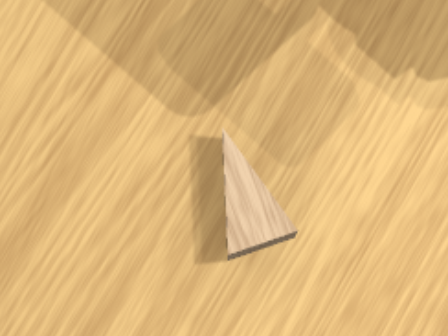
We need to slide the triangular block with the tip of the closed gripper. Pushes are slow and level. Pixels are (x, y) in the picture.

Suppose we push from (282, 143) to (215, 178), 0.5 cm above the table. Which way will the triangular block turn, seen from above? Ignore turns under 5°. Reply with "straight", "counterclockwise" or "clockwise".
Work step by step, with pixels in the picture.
In the picture, it goes mostly left.
The center of mass is at (248, 208).
The push's line passes above the center of mass.
Pushing left, above the center of mass, turns it counterclockwise.
Answer: counterclockwise
